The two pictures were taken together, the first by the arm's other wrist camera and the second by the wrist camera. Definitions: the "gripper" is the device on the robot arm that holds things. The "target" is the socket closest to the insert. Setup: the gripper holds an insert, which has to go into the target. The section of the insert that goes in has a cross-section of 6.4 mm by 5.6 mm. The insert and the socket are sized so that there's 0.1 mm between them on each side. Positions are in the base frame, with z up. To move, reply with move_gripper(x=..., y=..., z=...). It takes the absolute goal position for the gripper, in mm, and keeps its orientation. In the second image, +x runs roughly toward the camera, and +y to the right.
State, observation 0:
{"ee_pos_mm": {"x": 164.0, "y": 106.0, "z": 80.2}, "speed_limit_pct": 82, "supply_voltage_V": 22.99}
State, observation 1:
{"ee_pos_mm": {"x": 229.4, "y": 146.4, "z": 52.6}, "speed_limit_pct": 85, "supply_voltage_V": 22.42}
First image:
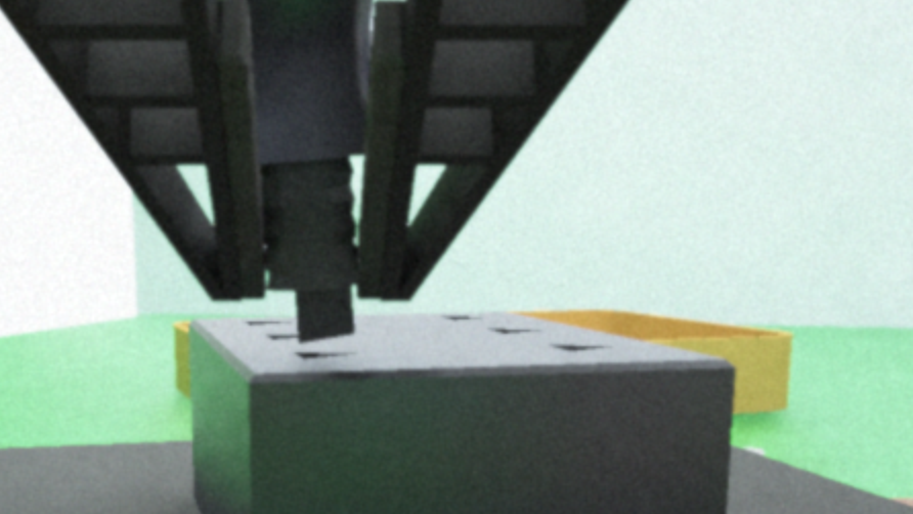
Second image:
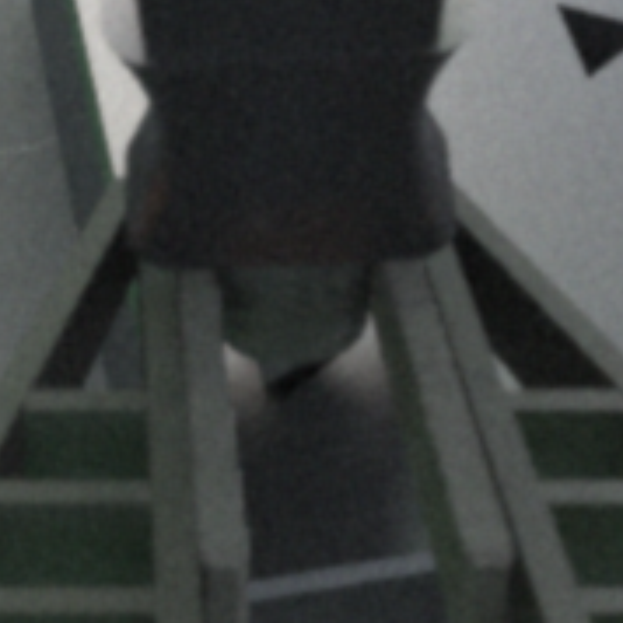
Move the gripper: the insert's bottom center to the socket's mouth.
move_gripper(x=229.5, y=146.4, z=50.9)
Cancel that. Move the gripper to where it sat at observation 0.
move_gripper(x=164.0, y=106.0, z=80.2)
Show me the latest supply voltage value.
22.42 V
